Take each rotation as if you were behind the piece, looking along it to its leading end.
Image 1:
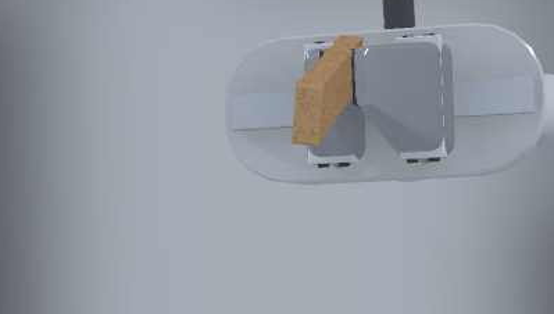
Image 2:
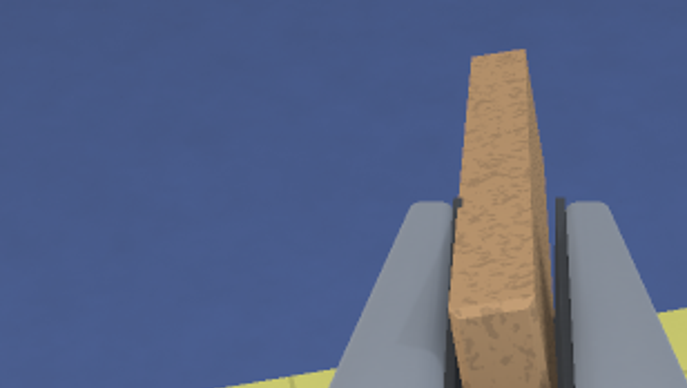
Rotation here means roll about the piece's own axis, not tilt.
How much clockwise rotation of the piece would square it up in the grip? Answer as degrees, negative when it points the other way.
9
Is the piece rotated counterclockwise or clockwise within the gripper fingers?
Counterclockwise
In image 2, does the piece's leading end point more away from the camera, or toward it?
Away
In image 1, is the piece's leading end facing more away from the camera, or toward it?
Toward
